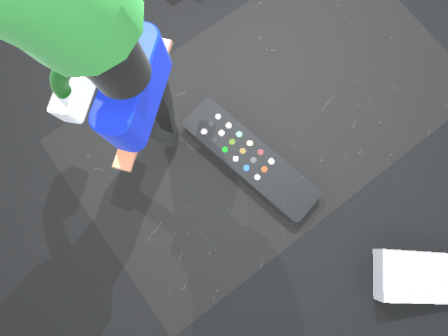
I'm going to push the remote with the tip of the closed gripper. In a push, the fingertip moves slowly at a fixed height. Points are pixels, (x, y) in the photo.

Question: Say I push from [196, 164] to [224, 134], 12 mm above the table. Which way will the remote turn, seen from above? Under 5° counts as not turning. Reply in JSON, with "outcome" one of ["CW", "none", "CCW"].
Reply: {"outcome": "CW"}
